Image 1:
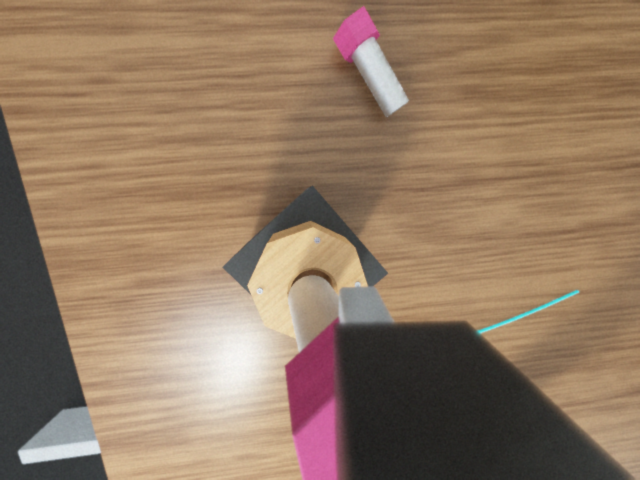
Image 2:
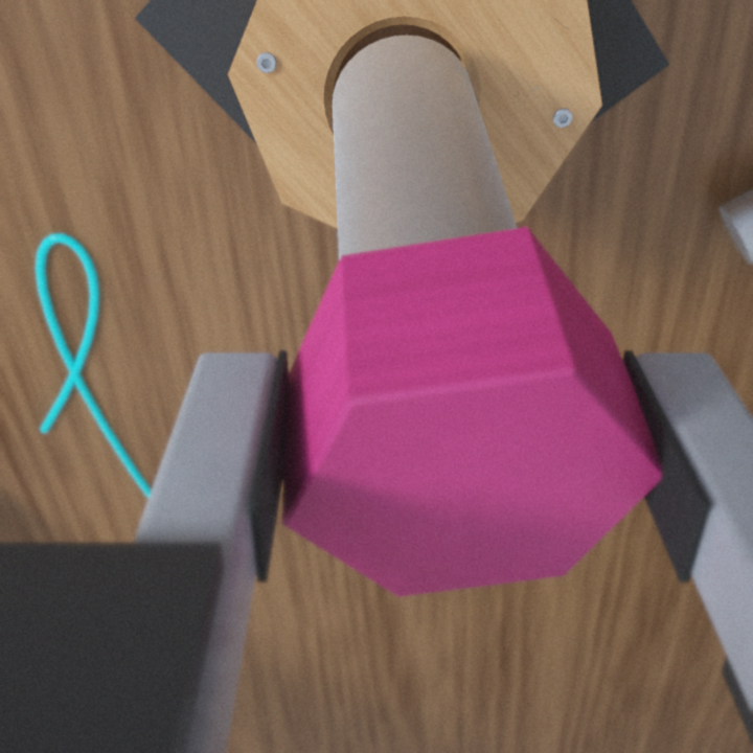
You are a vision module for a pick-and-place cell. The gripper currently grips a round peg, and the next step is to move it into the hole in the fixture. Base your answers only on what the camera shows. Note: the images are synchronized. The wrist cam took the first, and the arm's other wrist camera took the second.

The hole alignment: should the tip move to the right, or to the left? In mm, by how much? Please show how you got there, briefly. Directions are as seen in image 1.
Tip at (311, 297), hole at (312, 291)
Gap along the axis ≈ 8.0 mm
Pushed straight in, it lands at (310, 292)
Its miss has a component of 2.2 px to the left
Scale that way ≈ 1.54 px/mm
Offset = 2.2 / 1.54 = 1.4 mm
Answer: 1.4 mm right
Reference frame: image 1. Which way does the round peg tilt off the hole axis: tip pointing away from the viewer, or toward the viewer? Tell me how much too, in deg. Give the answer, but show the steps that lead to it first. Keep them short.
Tip at (311, 297)
50 mm back along its center line: (331, 340)
If it were straight, that would be at (316, 346)
The difference has a component of 2.8 px toward the viewer
At about 2.13 px/mm, that's 2.8 / 2.13 = 1.3 mm
Its back end leans asin(1.3 / 50) = 1° that way, so its tip points away from the viewer
Answer: 1° away
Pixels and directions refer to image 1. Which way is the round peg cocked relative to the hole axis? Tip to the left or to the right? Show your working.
Tip at (311, 297)
50 mm back along its center line: (331, 340)
If it were straight, that would be at (316, 346)
The difference has a component of 15.7 px to the right
At about 2.35 px/mm, that's 15.7 / 2.35 = 6.7 mm
Its back end leans asin(6.7 / 50) = 8° that way, so its tip points to the left
Answer: Left
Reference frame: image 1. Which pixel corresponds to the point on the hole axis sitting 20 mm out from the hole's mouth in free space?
(314, 305)
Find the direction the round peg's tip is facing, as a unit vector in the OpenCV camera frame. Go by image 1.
[-0.21, -0.13, 0.97]
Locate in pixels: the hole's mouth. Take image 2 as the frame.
(402, 99)
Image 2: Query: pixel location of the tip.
(402, 106)
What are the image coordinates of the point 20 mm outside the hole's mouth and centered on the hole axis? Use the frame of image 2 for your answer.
(407, 135)
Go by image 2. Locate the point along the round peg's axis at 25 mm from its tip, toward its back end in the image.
(414, 171)
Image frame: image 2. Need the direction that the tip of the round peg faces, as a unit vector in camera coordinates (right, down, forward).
[-0.06, -0.70, 0.71]
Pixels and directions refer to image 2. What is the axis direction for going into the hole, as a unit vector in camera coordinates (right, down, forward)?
[-0.02, -0.61, 0.79]
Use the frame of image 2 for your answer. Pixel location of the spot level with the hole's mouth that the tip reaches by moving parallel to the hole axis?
(400, 93)
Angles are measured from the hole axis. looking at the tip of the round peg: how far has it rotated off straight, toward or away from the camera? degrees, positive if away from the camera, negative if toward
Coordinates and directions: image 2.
-8°
